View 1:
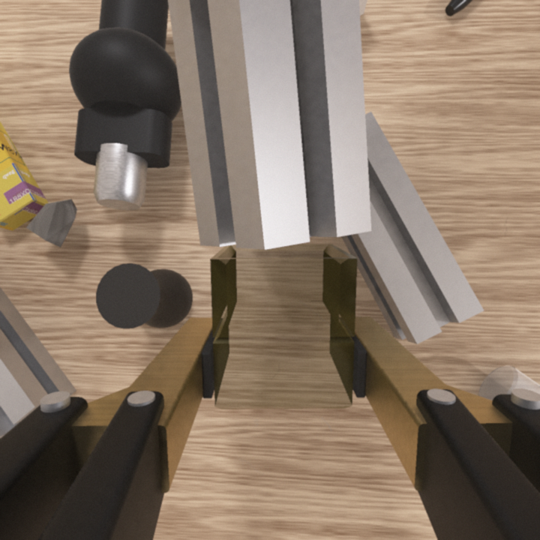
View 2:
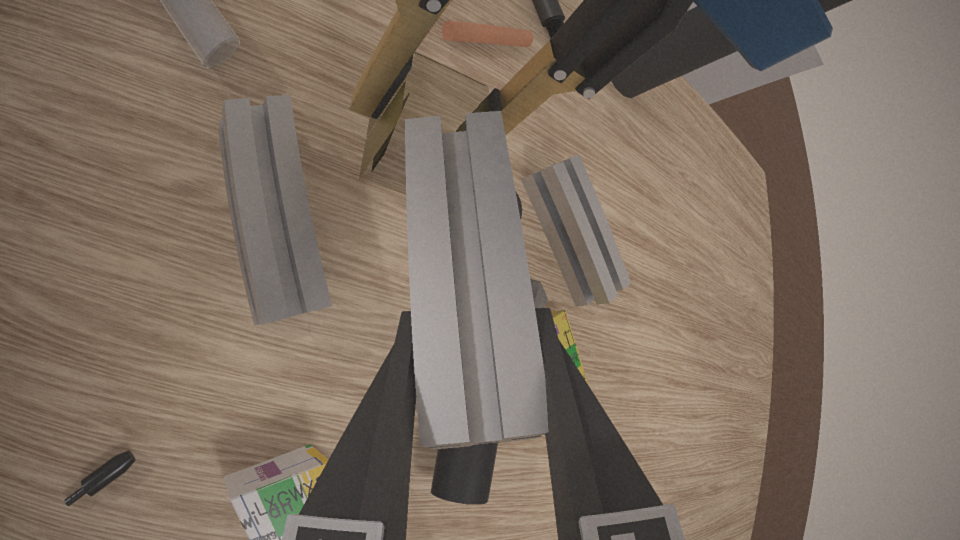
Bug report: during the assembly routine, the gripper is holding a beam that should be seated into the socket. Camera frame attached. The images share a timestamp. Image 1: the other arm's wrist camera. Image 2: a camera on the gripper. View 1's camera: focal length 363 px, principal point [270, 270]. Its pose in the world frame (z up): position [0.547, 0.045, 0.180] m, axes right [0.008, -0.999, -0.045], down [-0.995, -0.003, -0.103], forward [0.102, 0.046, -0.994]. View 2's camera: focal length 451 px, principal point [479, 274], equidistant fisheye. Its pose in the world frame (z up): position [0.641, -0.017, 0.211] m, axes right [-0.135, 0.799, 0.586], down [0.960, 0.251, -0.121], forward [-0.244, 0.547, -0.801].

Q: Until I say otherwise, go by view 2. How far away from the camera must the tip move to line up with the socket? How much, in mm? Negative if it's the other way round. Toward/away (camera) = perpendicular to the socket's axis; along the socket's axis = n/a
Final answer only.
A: +18.8

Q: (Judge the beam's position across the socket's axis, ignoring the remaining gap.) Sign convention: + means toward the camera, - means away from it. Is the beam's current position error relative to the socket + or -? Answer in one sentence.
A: The error is +.

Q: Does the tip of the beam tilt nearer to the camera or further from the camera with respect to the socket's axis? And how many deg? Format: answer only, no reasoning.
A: Nearer, 3°

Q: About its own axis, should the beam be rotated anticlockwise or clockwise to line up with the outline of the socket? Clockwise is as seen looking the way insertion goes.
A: Clockwise

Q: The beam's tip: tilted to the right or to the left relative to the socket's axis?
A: Left

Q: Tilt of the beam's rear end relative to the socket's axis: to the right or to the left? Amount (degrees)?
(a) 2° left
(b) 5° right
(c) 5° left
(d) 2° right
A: b

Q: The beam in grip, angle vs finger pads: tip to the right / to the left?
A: Left
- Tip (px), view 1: [281, 238]
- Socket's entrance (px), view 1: [281, 250]
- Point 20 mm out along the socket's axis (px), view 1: [281, 183]
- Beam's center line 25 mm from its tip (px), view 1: [271, 131]
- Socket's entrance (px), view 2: [423, 167]
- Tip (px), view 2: [454, 144]
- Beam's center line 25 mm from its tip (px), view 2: [461, 206]
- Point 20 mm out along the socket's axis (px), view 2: [420, 210]
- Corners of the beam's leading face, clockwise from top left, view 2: [404, 119], [500, 110], [497, 167], [415, 175]
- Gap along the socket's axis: 5.4 mm
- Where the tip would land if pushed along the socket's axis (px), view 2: [455, 133]
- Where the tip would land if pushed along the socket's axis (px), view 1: [281, 260]
